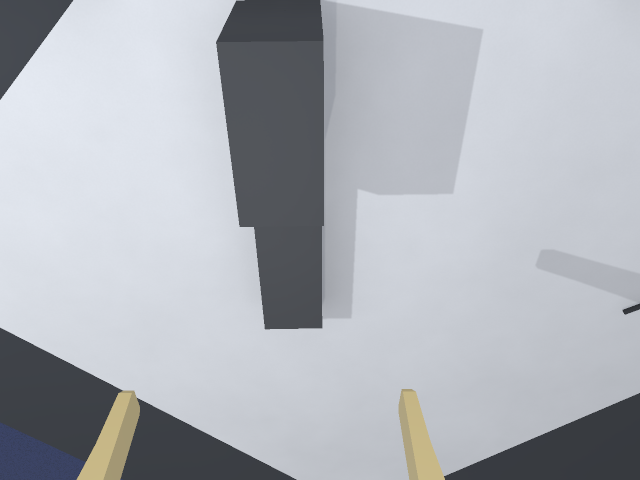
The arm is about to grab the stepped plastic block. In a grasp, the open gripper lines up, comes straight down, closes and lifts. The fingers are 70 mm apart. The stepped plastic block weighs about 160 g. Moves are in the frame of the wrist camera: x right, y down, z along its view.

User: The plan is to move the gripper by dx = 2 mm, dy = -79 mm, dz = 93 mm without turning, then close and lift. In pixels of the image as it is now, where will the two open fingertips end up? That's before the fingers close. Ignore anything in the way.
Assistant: (215, 157) and (370, 158)

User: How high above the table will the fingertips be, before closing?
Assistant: 8 mm

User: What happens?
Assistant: It's held firmly, and lifts cleanly.
